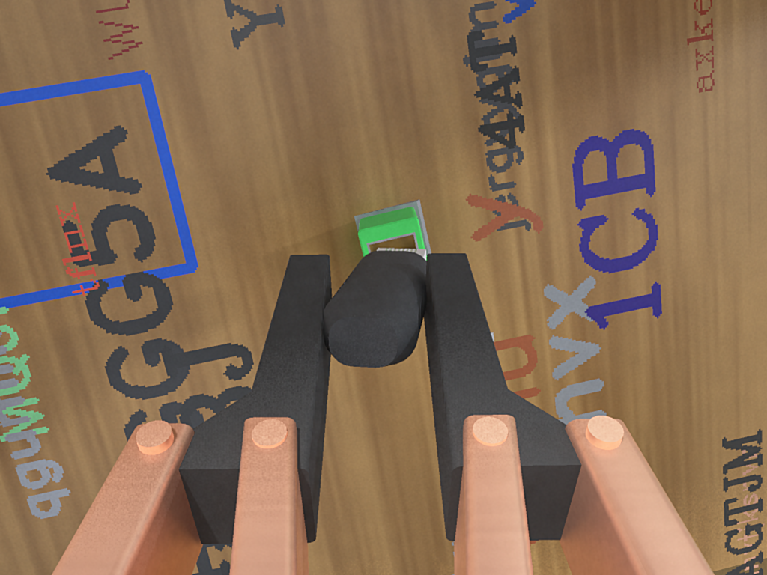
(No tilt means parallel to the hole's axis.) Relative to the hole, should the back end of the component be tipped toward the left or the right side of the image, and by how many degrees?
Toward the right side, 9.1 degrees
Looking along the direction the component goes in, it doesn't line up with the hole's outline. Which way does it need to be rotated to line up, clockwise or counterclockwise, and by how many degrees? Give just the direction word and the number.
counterclockwise 12.8
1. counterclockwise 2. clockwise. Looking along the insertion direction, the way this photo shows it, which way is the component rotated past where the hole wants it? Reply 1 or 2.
2
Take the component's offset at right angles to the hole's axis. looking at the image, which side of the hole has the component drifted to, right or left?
right
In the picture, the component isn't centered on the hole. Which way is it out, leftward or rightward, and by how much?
Rightward, 2 mm
